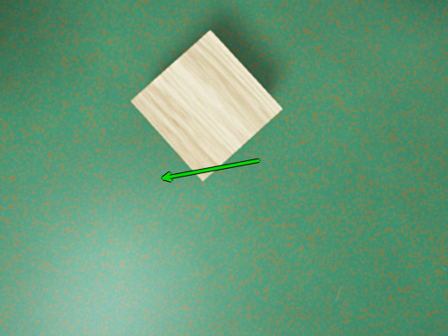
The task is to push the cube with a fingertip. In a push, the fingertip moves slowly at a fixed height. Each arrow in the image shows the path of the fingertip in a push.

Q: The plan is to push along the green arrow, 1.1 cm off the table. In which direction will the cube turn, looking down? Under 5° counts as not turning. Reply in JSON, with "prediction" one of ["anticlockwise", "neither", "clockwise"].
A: {"prediction": "clockwise"}
